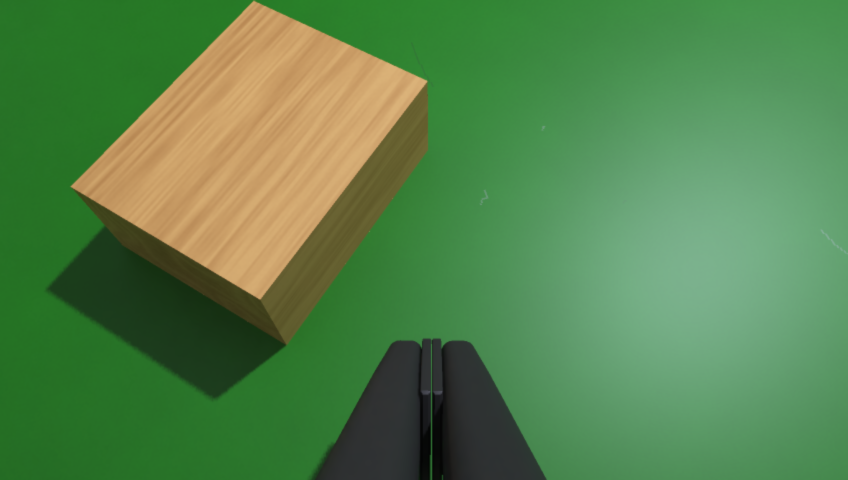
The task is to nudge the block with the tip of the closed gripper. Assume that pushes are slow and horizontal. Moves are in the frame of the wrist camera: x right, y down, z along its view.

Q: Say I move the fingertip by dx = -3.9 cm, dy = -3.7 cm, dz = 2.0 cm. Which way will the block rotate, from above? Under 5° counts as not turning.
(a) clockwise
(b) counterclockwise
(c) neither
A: a
